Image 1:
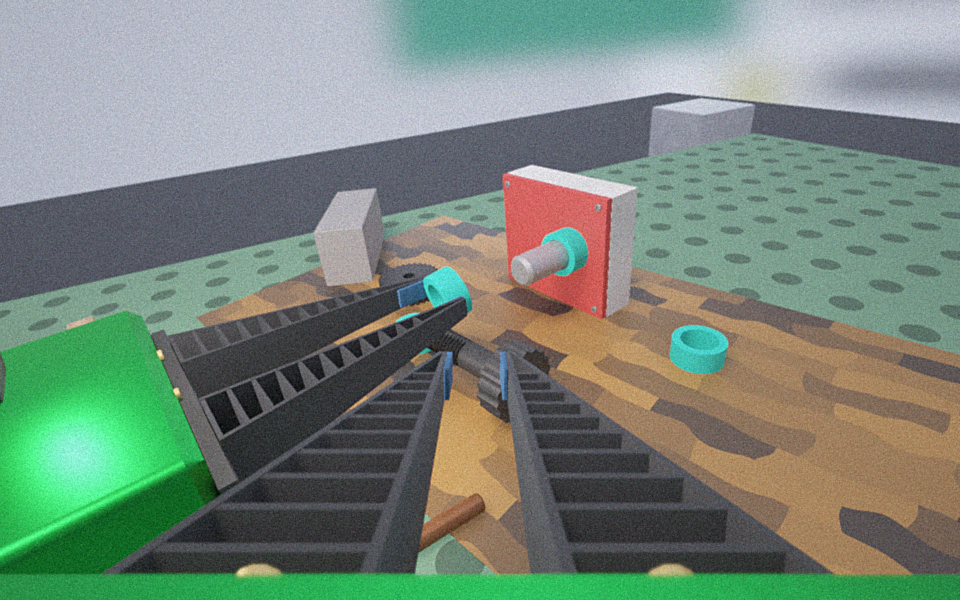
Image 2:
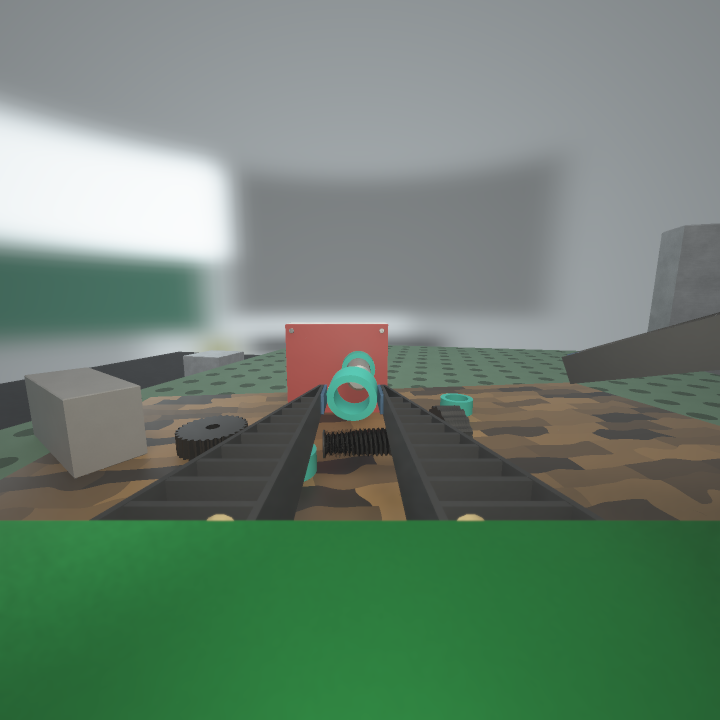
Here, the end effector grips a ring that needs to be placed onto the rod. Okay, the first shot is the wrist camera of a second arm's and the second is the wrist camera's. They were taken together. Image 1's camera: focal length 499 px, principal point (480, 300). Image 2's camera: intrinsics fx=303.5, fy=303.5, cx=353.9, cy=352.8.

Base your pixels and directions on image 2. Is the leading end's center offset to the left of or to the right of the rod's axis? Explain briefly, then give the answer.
Leading end at (354, 388), rod at (358, 378)
Gap along the axis ≈ 42.3 mm
Pushed straight on, it lands at (354, 372)
Its miss has a component of 4.9 px left
Scale that way ≈ 1.37 px/mm
Offset = 4.9 / 1.37 = 3.6 mm
So: Left
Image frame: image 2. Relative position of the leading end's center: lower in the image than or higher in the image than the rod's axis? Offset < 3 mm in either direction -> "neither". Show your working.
Leading end at (354, 388), rod at (358, 378)
Gap along the axis ≈ 42.3 mm
Pushed straight on, it lands at (354, 372)
Its miss has a component of 6.0 px toward the top of the picture
Scale that way ≈ 1.34 px/mm
Offset = 6.0 / 1.34 = 4.5 mm
So: Higher
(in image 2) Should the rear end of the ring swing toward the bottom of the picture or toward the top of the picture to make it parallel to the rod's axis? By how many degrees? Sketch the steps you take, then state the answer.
Leading end at (354, 388)
10 mm back along its center line: (352, 396)
If it were straight, that would be at (354, 393)
The difference has a component of 3.2 px toward the bottom of the picture
At about 1.73 px/mm, that's 3.2 / 1.73 = 1.8 mm
Its rear end leans asin(1.8 / 10) = 10° that way, so its leading end points toward the top of the picture
So: 10° up
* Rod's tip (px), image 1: (519, 272)
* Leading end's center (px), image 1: (457, 289)
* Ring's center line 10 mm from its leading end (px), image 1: (442, 297)
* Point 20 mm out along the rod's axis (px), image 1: (493, 284)
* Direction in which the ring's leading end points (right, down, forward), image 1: [0.81, -0.48, 0.35]
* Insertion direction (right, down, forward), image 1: [0.77, -0.36, 0.52]
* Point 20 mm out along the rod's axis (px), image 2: (359, 385)
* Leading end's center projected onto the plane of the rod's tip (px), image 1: (515, 263)
